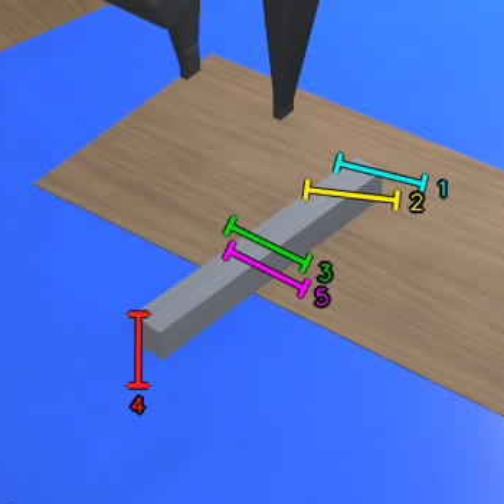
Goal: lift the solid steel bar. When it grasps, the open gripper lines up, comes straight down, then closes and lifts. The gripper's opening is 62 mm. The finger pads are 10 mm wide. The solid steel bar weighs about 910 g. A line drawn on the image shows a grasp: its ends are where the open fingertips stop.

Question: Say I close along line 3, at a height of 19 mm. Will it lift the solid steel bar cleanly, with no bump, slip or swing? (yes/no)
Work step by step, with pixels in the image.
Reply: Open fingertips: (229, 225) and (306, 263)
Way in: clear.
The fingers overlap it by 5 mm from their tips.
Width at the pads: 24 mm
Once gripped, the pads press on it about 5° from head-on.
Weight: about 910 g
Center of mass: (264, 253), 1 mm horizontally from the middle of where it's gripped
The pads can hold that.
Answer: yes
